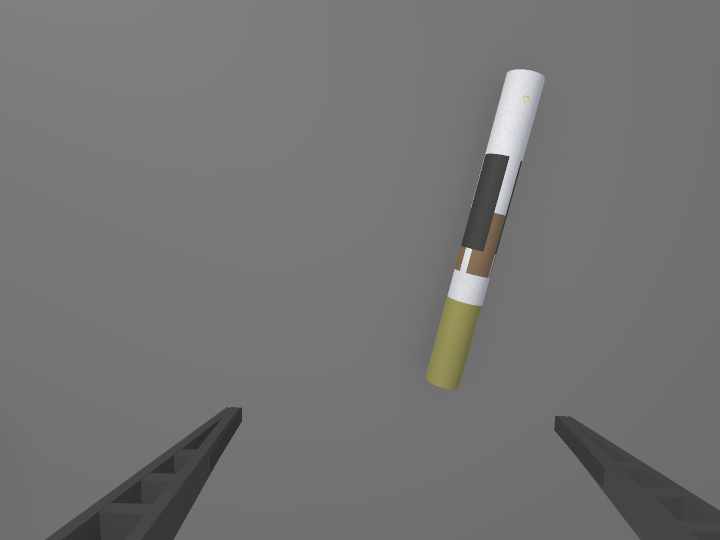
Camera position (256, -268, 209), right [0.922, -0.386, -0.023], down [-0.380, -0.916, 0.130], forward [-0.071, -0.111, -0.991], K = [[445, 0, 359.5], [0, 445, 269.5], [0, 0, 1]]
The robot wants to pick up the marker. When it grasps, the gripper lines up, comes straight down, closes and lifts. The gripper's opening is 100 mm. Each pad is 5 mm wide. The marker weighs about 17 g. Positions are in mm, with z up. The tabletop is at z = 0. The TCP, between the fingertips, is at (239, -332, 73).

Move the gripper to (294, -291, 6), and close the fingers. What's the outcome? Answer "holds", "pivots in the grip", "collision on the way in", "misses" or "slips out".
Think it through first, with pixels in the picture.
Open fingertips: (357, 224) and (579, 228)
Their height above the table: 6 mm
Way in: clear.
The fingers overlap it by 11 mm from their tips.
Width at the pads: 16 mm
Once gripped, the pads press on it about 10° from head-on.
Weight: about 17 g
Center of mass: (481, 237), 5 mm horizontally from the middle of where it's gripped
The pads can hold that.
Answer: holds

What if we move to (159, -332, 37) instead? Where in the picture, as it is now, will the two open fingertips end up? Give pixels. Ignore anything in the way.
(92, 443) and (332, 450)

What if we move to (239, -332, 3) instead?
(284, 347) and (493, 353)

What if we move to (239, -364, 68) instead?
(285, 491) and (580, 500)

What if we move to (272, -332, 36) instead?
(344, 342) and (596, 348)
